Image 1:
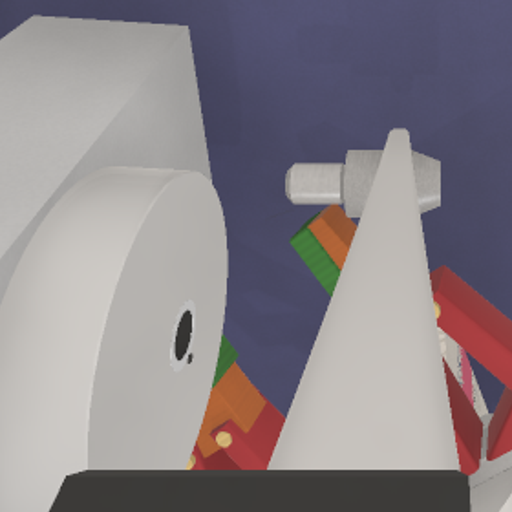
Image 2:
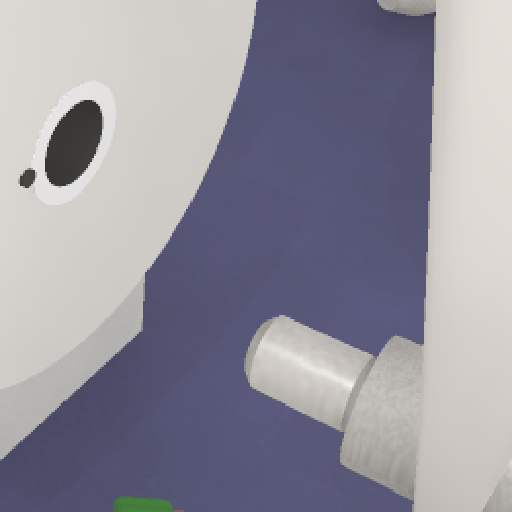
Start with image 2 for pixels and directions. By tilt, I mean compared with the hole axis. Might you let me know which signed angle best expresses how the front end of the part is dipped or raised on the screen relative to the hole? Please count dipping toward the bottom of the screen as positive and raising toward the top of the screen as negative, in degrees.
+3°

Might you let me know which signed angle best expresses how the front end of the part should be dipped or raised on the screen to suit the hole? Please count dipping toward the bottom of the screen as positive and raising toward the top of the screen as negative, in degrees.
-3°

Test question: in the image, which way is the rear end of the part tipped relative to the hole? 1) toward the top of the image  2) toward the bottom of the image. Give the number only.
1

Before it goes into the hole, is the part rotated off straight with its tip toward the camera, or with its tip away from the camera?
It's rotated with its tip toward the camera.

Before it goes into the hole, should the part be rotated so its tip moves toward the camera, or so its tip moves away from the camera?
It should be rotated so its tip moves away from the camera.

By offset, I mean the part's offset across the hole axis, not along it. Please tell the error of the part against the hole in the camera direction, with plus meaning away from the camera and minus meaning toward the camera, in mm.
+33 mm

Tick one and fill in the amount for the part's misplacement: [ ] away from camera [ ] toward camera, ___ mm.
Away from camera, 33 mm

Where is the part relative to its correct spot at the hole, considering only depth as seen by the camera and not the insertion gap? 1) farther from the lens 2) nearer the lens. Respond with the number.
1

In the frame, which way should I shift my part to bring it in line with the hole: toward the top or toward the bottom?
top

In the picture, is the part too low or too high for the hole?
It's too low in the picture.

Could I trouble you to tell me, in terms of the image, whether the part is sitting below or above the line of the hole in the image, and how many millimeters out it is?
Below, 11 mm
